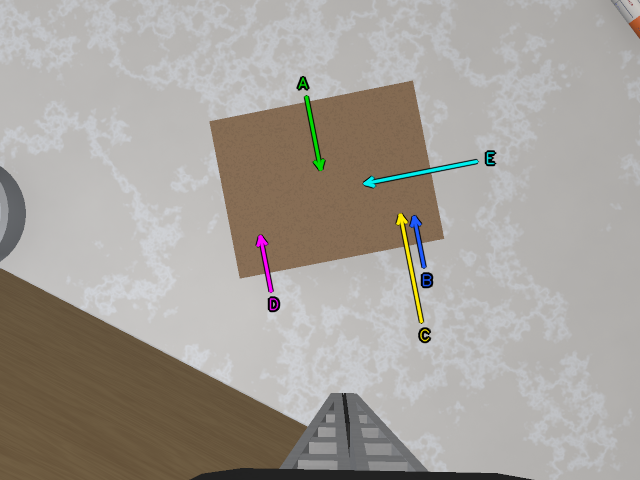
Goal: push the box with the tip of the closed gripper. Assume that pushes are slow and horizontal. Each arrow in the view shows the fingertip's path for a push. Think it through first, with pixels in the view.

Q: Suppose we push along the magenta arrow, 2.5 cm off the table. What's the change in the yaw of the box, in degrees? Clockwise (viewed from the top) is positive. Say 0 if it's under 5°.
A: Center of mass: [326, 191]
Path: [271, 291] to [260, 236]
Looking along the push, its line passes 5.2 cm left of the center of mass.
Pushing on the left turns it clockwise.
Answer: 19
